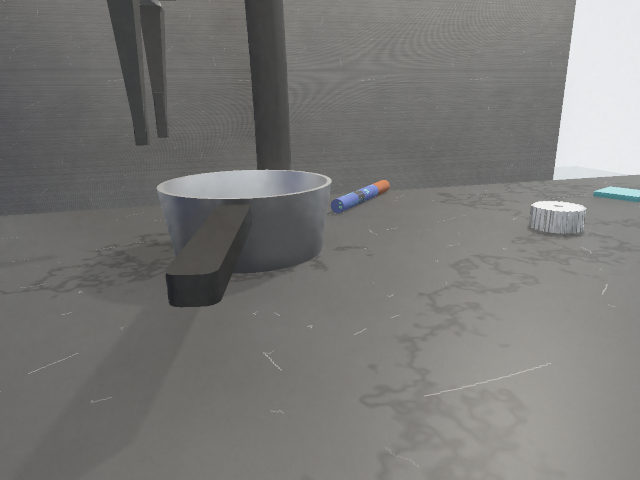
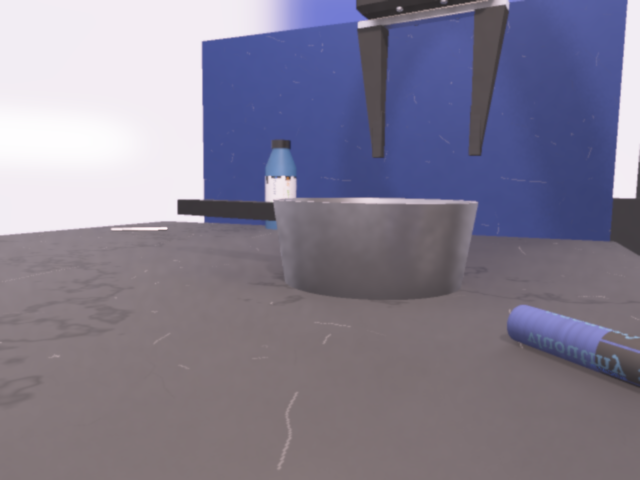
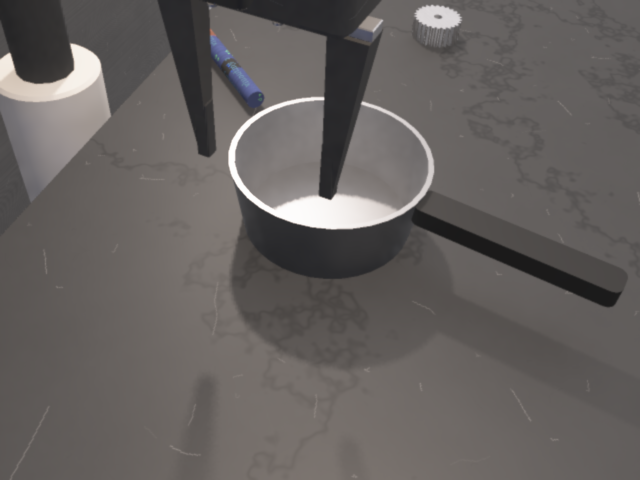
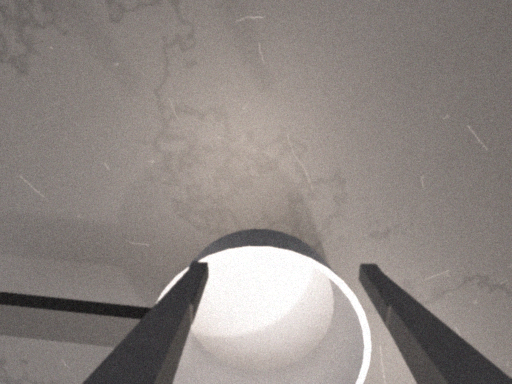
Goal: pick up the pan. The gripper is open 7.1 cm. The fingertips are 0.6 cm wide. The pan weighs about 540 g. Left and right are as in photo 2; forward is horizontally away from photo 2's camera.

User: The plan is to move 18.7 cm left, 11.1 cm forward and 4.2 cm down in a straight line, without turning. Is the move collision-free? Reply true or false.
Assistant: true
